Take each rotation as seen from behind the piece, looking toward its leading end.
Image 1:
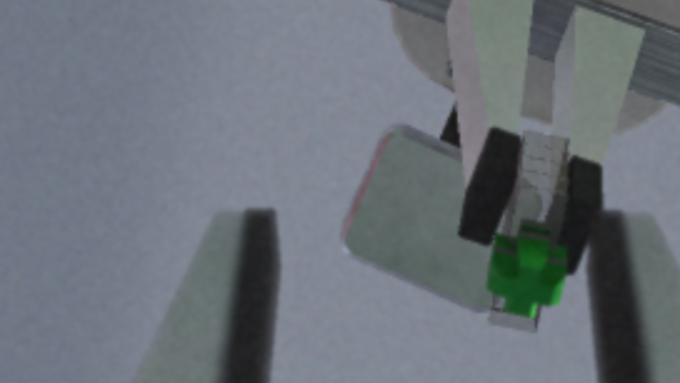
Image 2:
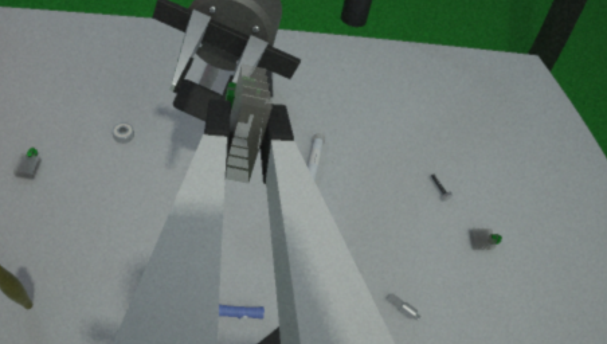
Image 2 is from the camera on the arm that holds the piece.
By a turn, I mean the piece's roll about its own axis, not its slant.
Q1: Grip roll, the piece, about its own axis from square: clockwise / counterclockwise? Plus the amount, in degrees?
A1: 9° clockwise
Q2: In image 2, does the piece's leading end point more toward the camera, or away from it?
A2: away
